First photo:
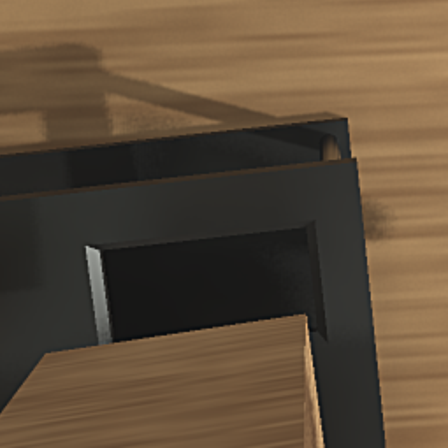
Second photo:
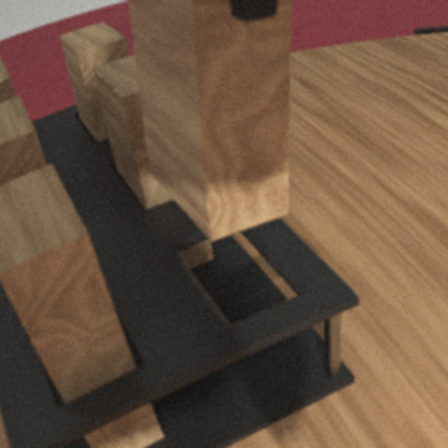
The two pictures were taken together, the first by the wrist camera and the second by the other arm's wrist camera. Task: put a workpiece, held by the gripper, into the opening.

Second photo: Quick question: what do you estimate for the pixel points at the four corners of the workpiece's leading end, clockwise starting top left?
(150, 174), (217, 152), (288, 214), (211, 241)
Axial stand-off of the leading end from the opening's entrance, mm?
28.6 mm
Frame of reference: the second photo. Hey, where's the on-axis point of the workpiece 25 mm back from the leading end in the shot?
(208, 109)
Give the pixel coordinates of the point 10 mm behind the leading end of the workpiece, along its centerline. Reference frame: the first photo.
(173, 441)
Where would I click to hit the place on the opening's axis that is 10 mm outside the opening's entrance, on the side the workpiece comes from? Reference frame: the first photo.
(199, 322)
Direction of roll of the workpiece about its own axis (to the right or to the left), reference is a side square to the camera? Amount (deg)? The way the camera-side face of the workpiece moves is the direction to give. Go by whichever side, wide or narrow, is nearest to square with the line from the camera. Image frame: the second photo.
23° right
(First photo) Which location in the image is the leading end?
(186, 399)
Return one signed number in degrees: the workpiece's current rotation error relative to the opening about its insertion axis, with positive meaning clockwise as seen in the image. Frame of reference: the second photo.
-2
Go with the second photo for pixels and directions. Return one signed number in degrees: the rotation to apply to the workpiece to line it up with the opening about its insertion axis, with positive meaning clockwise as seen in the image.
2
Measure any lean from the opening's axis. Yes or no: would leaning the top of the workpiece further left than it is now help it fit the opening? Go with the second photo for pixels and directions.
yes
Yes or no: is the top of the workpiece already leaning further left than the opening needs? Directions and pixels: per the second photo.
no
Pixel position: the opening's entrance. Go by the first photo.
(208, 295)
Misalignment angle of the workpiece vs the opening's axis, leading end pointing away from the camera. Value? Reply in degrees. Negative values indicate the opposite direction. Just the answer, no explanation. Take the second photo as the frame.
0
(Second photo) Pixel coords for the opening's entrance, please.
(232, 265)
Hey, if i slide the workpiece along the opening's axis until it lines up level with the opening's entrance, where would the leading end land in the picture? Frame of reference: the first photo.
(213, 306)
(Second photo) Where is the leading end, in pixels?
(214, 191)
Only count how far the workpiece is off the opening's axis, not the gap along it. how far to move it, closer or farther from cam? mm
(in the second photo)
farther, 1.6 mm
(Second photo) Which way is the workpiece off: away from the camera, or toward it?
toward
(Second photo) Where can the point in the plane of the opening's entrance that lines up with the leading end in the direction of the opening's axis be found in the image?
(226, 269)
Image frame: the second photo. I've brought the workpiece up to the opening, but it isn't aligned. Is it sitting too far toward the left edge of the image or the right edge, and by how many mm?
The left edge, 2.1 mm
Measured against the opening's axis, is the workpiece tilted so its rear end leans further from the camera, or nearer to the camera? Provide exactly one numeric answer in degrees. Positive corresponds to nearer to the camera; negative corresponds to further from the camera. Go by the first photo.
+3
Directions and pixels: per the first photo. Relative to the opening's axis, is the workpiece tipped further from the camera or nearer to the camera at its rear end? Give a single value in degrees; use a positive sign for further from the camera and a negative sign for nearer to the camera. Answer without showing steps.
-3
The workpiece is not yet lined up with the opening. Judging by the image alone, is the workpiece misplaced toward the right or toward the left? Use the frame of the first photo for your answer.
Toward the right
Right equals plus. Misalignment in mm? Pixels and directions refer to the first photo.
1.7 mm
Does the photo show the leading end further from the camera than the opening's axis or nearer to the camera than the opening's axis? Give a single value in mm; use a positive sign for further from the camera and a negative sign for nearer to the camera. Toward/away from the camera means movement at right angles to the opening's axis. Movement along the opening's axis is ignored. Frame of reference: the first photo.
+2.0
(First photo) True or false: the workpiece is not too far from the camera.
False
